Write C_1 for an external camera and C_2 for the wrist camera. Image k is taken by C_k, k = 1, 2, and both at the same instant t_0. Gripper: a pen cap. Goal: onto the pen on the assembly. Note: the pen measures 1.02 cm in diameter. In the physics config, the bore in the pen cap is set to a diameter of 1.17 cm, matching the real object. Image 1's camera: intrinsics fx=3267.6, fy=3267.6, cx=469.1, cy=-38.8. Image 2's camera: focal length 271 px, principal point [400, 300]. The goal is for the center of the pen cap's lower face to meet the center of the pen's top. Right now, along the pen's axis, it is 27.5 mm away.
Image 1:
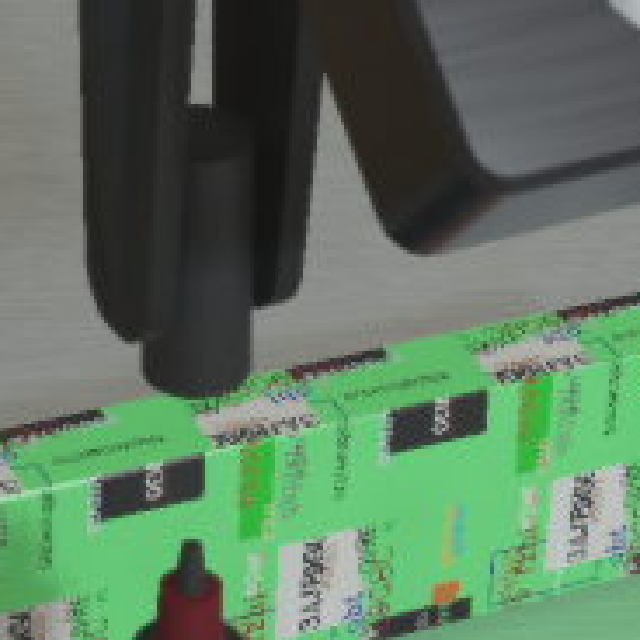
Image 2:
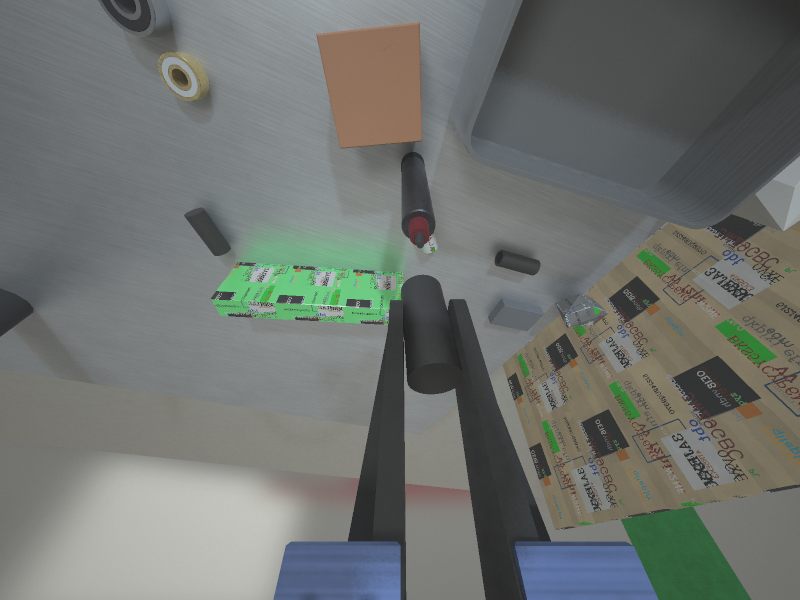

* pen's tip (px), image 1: [192, 544]
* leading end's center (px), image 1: [196, 368]
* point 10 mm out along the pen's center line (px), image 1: [194, 485]
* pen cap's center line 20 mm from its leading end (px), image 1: [197, 247]
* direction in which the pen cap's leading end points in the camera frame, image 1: [-0.04, 0.88, 0.47]
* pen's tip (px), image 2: [420, 245]
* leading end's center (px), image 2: [421, 290]
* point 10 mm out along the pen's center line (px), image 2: [421, 258]
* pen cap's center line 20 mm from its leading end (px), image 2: [427, 330]
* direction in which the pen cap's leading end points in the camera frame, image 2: [-0.04, -0.66, 0.75]
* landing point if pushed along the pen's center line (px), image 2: [417, 250]
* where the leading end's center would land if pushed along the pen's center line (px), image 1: [190, 533]
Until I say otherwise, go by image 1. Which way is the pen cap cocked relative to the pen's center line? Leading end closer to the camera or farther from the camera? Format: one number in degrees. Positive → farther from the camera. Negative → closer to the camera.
3
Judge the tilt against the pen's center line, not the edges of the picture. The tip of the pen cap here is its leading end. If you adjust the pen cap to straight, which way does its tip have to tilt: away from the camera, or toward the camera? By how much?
Toward the camera, 3 degrees
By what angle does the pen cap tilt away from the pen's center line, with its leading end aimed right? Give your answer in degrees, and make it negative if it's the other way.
1
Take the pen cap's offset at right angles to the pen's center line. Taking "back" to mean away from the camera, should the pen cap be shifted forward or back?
forward
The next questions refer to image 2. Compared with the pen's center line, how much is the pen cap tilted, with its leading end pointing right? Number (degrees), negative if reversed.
-3
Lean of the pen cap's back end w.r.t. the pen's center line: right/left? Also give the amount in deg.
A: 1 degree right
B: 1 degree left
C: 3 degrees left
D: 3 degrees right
D
